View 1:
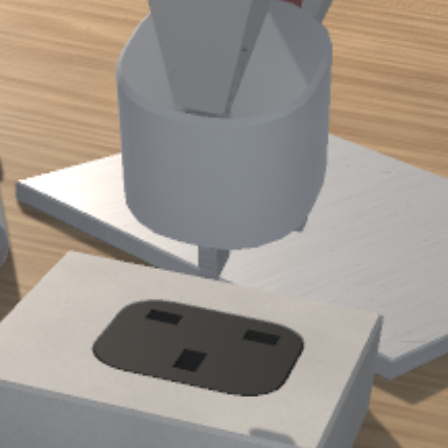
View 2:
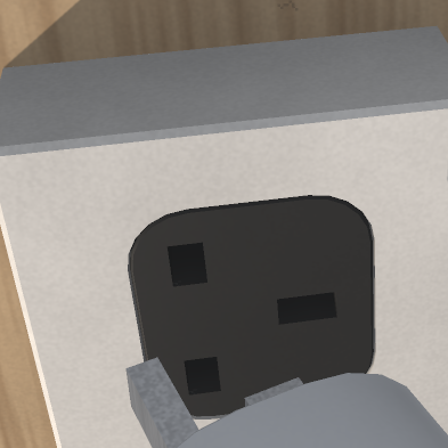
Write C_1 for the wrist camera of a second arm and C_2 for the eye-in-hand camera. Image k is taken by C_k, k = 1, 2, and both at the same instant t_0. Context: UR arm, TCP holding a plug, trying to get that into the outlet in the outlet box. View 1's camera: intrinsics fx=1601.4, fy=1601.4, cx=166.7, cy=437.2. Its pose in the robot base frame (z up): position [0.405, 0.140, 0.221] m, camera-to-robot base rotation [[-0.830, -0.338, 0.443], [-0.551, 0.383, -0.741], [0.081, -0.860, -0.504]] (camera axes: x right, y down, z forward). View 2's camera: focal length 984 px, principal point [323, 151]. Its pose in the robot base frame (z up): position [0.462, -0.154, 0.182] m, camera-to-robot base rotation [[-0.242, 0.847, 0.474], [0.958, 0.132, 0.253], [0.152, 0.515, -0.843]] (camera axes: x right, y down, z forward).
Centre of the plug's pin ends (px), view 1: [226, 243]
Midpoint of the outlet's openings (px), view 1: [200, 345]
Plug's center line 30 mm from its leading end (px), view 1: [225, 128]
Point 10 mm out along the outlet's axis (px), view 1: [204, 302]
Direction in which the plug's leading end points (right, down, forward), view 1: [0.03, 0.65, 0.75]
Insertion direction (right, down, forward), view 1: [-0.08, 0.86, 0.50]
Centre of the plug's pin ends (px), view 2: [219, 415]
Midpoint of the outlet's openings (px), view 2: [258, 314]
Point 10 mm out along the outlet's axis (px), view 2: [265, 360]
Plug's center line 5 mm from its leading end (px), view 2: [235, 441]
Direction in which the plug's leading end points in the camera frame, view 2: [-0.48, -0.46, 0.75]
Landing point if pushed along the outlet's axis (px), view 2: [210, 312]
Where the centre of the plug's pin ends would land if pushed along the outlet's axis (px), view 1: [216, 333]
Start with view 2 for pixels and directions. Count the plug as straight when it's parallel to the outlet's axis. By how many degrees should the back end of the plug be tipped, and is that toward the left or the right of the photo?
20°, toward the left.
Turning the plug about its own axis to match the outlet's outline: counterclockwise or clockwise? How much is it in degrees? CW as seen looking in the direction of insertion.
Counterclockwise, 2°
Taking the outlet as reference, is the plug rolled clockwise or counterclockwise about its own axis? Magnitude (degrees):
Clockwise, 2°
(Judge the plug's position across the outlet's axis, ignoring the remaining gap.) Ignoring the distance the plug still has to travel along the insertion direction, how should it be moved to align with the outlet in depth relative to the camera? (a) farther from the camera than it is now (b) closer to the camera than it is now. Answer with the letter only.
a
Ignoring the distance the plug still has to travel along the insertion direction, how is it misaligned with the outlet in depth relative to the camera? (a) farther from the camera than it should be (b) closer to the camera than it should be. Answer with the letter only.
b
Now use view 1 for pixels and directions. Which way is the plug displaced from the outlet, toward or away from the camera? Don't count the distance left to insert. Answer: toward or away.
away
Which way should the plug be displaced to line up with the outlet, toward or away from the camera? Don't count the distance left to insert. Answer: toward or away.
toward
